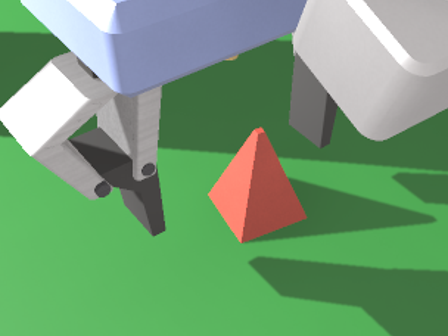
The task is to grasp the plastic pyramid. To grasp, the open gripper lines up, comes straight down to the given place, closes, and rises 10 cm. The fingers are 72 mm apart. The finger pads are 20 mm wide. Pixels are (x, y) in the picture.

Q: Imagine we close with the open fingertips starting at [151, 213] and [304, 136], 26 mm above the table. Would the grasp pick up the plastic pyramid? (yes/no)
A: yes
